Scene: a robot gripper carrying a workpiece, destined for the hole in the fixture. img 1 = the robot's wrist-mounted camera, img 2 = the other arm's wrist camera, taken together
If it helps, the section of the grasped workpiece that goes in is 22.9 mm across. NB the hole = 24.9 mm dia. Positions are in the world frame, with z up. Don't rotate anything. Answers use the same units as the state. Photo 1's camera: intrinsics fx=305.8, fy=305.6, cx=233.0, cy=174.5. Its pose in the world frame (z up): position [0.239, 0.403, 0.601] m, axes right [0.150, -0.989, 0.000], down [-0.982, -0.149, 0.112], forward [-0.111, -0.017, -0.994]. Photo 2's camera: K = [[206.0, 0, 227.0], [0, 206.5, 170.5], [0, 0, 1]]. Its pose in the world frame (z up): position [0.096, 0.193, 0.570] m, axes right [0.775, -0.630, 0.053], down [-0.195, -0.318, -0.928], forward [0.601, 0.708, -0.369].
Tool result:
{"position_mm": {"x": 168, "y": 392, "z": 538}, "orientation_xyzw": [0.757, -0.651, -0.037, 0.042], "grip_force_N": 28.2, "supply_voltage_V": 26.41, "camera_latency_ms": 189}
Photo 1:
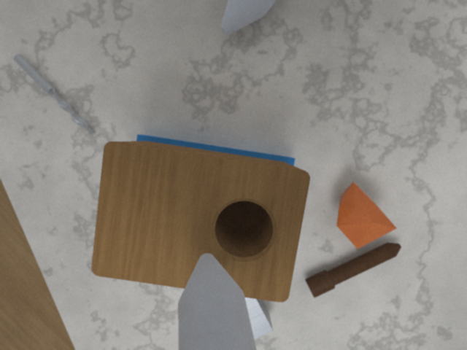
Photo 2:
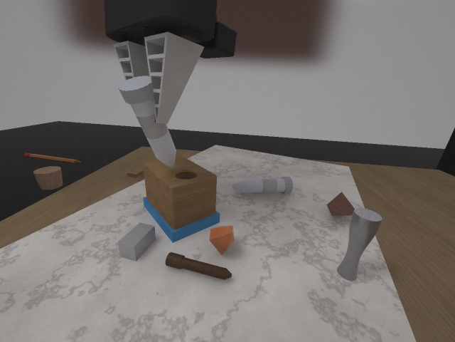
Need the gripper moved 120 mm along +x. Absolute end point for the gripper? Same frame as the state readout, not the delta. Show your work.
Now at {"x": 168, "y": 392, "z": 538}
Move by {"x": 120, "y": 0, "z": 0}
x: 168 + 120 = 288
y: 392 + 0 = 392
z: 538 + 0 = 538
Answer: {"x": 288, "y": 392, "z": 538}

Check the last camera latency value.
189 ms
